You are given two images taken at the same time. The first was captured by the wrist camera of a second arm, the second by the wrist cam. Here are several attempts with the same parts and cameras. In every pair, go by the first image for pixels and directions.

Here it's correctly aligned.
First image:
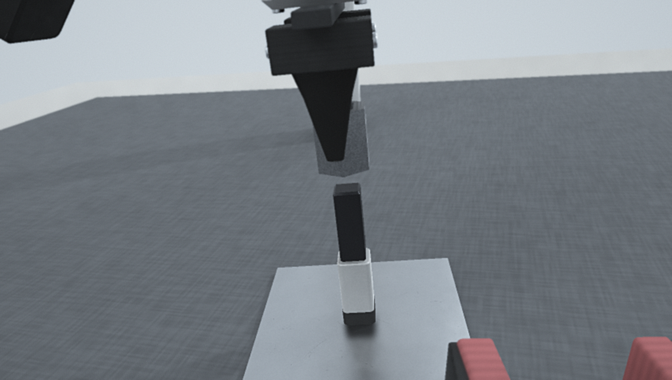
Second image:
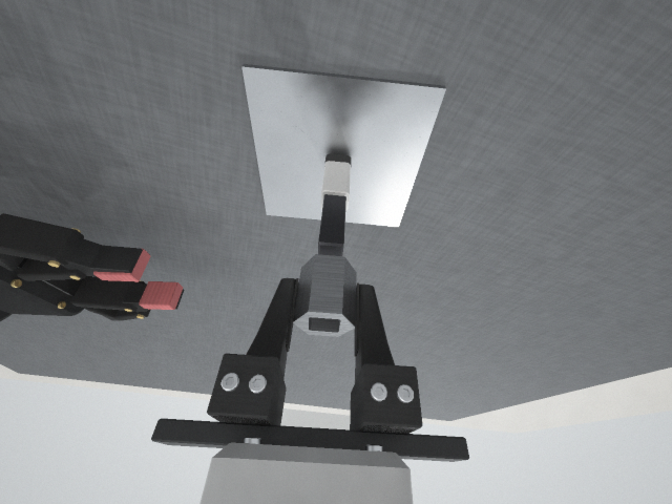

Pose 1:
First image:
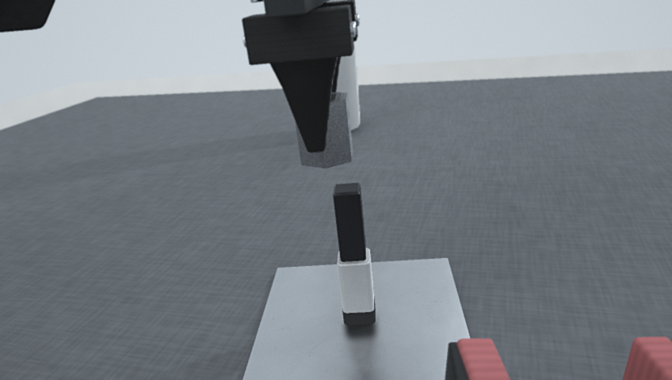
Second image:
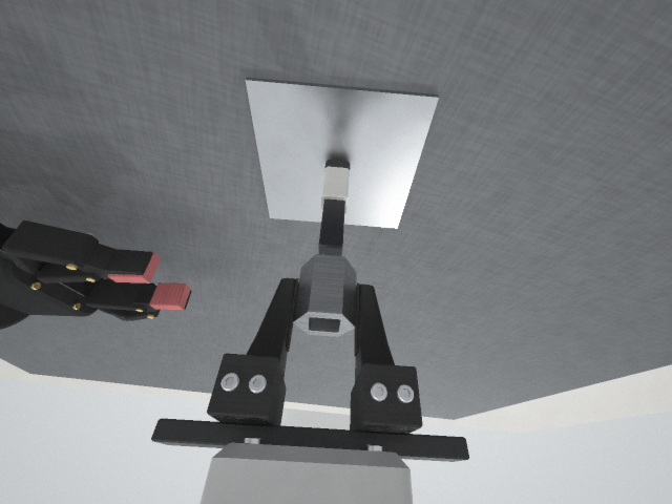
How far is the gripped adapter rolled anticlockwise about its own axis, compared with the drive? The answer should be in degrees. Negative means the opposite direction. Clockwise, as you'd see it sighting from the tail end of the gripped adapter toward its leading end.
-1
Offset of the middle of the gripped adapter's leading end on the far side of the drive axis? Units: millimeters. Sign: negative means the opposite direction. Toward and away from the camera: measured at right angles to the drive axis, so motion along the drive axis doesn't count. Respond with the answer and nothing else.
0.9

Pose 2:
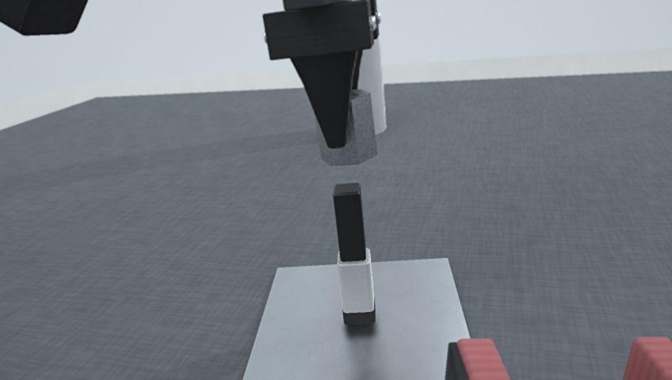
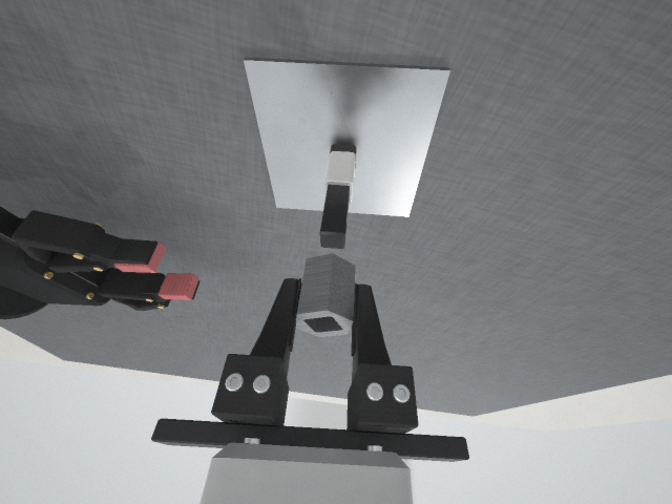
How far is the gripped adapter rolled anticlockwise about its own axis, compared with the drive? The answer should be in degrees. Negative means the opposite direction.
22
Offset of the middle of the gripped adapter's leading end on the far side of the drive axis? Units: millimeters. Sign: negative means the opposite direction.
-0.2

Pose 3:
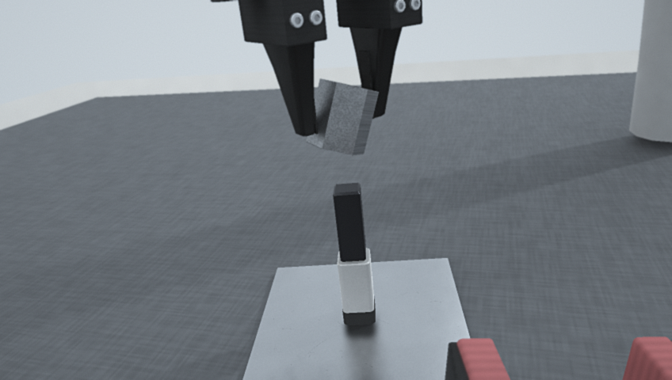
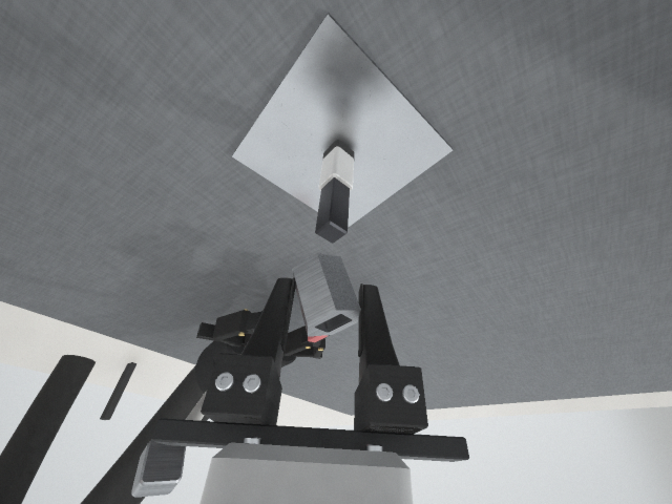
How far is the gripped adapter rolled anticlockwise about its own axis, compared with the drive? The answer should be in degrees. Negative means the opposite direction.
-23
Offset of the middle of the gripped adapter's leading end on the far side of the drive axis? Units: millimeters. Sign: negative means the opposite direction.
-4.4

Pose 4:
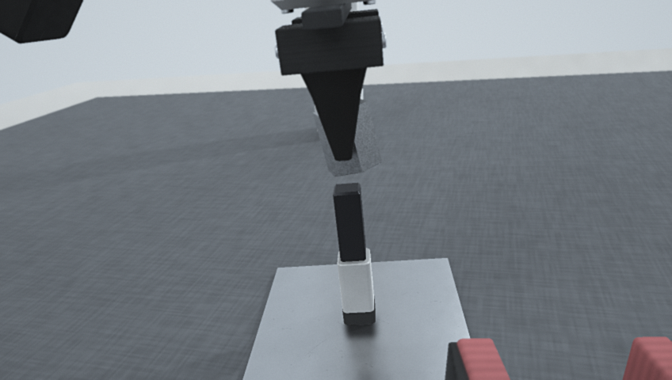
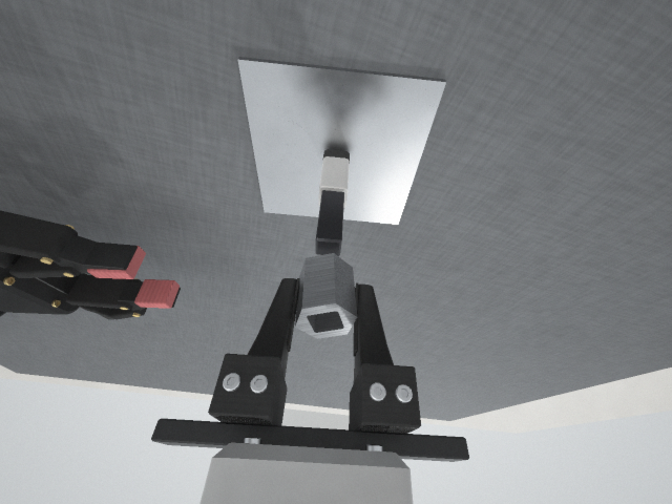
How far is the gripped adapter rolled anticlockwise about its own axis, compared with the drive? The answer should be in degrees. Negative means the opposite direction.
17
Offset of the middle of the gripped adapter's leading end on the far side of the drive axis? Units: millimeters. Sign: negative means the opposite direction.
-0.5
